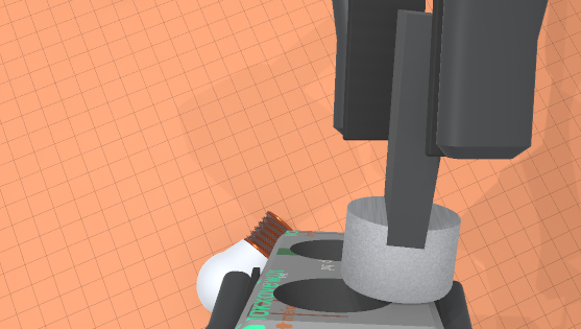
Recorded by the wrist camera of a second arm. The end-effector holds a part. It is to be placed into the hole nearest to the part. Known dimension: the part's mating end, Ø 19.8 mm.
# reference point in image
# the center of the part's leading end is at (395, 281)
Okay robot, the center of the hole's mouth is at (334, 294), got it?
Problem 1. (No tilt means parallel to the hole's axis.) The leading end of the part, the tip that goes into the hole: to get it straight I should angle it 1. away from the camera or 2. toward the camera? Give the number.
2
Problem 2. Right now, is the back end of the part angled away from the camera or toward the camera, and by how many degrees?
Toward the camera, 7 degrees
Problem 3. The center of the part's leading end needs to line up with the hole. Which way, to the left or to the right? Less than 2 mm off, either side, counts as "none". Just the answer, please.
Left
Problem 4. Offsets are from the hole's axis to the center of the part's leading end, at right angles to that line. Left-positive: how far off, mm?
-10.6 mm
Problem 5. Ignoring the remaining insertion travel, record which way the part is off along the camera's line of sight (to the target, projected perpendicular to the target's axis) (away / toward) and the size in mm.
Away, 4.2 mm
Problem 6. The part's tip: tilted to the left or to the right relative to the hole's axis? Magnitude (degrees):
4° left
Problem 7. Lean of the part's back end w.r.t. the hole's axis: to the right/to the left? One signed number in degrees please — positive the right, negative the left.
4
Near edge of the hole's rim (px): (330, 312)
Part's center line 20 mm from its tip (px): (408, 171)
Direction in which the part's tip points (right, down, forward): [-0.11, 0.98, 0.18]
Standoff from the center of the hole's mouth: 1.6 mm
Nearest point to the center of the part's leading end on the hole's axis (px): (334, 284)
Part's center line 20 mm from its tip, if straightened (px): (401, 169)
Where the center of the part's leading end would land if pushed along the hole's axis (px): (395, 290)
